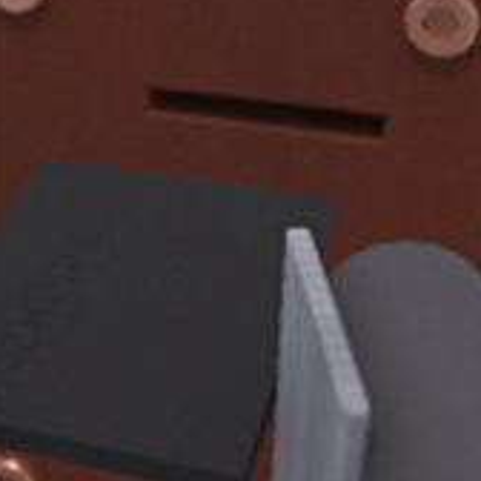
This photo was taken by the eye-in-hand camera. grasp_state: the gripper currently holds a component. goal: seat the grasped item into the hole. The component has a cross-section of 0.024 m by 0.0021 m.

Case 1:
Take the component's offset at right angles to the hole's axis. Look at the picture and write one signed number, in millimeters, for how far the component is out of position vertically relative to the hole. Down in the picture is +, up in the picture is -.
-2 mm

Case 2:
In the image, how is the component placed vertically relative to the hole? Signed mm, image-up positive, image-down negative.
+2 mm

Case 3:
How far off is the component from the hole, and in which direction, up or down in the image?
2 mm up

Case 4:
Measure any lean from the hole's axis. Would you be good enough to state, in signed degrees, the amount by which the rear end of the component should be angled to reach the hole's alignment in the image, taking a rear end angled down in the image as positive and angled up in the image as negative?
-9.7°

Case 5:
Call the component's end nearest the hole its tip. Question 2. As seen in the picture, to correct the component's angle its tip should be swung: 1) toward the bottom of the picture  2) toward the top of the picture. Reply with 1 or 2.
1
